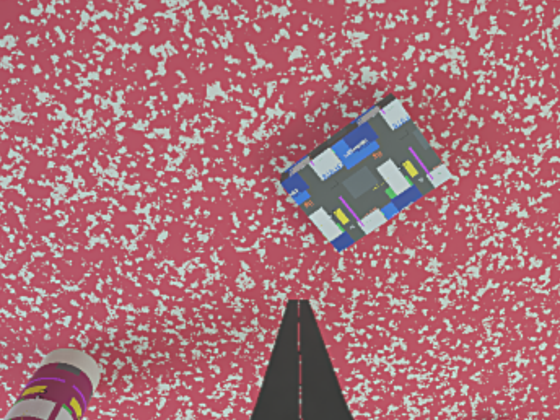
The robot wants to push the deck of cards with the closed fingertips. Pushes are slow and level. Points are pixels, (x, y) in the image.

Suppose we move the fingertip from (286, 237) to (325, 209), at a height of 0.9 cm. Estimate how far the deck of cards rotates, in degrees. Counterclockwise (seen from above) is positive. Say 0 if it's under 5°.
0
